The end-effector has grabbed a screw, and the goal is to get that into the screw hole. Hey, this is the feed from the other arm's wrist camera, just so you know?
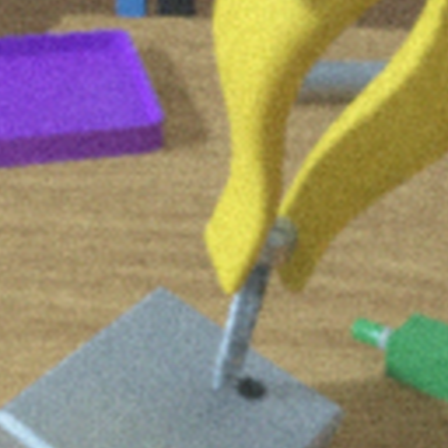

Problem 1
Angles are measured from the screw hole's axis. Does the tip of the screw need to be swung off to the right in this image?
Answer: No.
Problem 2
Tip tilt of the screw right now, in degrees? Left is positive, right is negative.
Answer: -4°
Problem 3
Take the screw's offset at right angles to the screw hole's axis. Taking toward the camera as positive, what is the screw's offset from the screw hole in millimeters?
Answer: 3 mm
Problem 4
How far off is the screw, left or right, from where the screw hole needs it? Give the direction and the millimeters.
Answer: 6 mm left
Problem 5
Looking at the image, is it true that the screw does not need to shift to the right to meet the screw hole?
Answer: No
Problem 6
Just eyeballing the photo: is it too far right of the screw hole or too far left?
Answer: It's too far left.
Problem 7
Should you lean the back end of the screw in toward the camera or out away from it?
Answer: toward
